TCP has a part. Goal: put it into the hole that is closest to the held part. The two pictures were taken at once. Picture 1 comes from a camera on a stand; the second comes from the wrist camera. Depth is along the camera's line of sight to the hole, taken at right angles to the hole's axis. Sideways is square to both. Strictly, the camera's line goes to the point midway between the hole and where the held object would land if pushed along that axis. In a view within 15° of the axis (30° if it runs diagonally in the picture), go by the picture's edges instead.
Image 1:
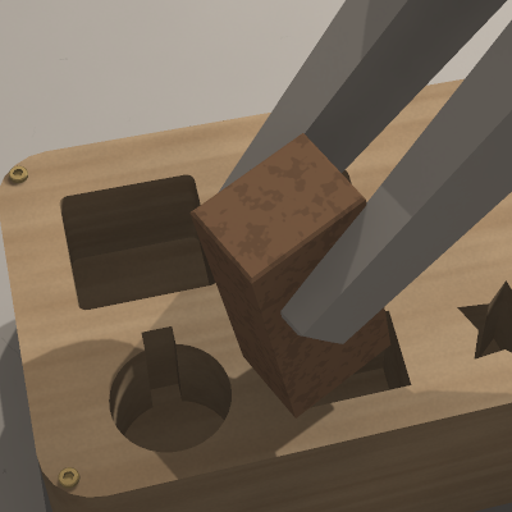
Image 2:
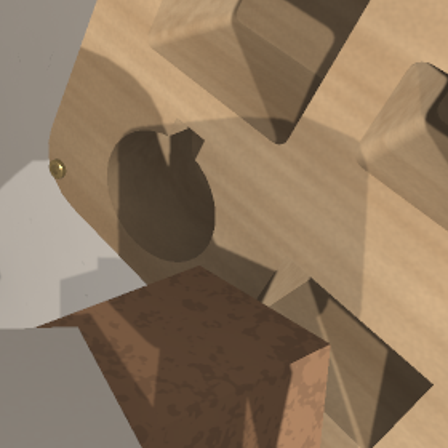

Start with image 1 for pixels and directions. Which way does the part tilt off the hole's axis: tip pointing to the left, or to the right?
Right

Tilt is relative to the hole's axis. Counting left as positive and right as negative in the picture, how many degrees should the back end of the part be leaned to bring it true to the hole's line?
-7°

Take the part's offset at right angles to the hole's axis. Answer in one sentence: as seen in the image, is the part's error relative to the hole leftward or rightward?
Its error is leftward.

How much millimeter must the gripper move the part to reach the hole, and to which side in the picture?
5.5 mm to the right

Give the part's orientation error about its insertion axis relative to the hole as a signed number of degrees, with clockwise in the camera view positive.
-24°

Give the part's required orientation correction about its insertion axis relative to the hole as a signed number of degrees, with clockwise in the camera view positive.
24°

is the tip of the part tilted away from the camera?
yes

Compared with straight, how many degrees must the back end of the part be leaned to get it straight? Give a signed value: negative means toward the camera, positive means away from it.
+5°
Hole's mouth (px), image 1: (342, 359)
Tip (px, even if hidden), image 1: (317, 351)
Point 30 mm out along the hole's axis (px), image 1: (347, 288)
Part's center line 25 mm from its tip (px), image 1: (303, 301)
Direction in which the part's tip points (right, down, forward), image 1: [0.00, 0.51, 0.86]
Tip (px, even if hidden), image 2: (258, 351)
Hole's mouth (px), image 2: (325, 352)
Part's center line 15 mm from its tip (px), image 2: (186, 384)
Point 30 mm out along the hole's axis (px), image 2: (208, 444)
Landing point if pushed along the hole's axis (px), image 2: (289, 328)
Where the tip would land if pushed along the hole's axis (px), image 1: (316, 371)

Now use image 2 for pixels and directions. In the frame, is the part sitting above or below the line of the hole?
Above

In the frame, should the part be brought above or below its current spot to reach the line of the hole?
Below
